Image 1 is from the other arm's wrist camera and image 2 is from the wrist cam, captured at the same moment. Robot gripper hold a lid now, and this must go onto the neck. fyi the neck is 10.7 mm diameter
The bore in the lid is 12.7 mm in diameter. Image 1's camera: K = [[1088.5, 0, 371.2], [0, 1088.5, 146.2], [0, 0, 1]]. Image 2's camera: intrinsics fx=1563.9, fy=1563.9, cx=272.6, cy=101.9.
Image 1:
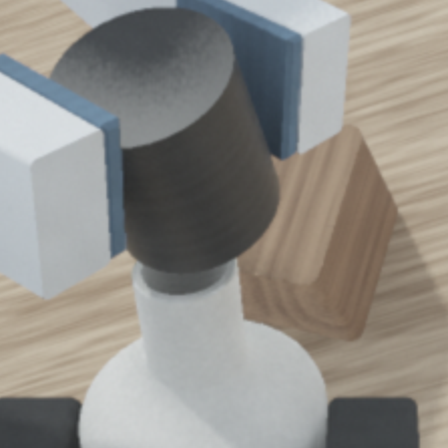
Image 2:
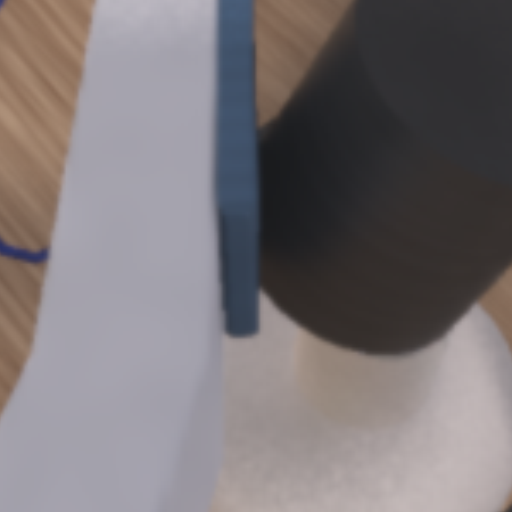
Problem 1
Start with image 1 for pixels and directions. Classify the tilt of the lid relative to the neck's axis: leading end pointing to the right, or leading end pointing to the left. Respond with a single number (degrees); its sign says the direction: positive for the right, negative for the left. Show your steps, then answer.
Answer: Leading end at [198, 204]
10 mm back along its center line: [170, 141]
If it were straight, that would be at [188, 120]
The difference has a component of 20.7 px to the left
At about 10.7 px/mm, that's 20.7 / 10.7 = 1.9 mm
Its back end leans asin(1.9 / 10) = 11° that way, so its leading end points to the right
Answer: 11
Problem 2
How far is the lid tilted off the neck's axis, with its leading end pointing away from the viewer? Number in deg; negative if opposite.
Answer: 15
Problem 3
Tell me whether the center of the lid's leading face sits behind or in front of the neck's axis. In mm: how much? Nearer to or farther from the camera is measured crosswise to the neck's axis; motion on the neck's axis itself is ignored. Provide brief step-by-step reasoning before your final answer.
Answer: Image 1: leading end at [198, 204], neck at [184, 267]
Image 2: leading end at [353, 239], neck at [385, 285]
Let g be the gap along the axis, d the offset away from image 1's camera, and s the offset to the right in image 1
s ≈ 2.3 mm
In image 1 it looks 6.0 mm out along the axis: 0.78 g + 0.62 d - 0.01 s = 6.0
In image 2 it looks 2.3 mm out along the axis: 0.47 g - 0.81 d + 0.34 s = 2.3
Solving: g = 6.3 mm, d = 1.8 mm
Answer: behind, 1.8 mm
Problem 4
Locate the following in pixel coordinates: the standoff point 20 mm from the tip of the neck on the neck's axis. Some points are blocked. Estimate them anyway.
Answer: [160, 98]
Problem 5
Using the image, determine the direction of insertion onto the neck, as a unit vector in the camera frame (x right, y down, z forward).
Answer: [0.02, 0.84, 0.55]
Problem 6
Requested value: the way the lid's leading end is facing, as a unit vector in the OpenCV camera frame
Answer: [0.15, 0.63, 0.76]
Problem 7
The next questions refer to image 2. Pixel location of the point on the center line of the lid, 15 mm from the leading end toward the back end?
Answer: [458, 105]
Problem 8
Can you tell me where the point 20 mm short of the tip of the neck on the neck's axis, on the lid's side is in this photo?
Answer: [428, 126]
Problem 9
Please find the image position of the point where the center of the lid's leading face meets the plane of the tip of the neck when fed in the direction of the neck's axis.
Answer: [343, 284]
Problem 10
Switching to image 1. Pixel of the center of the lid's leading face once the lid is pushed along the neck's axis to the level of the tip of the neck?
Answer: [205, 253]
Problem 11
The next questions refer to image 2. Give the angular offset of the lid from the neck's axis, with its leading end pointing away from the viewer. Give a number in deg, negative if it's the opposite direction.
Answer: -9
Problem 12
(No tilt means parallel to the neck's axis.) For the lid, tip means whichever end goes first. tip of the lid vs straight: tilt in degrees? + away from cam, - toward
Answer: -9°
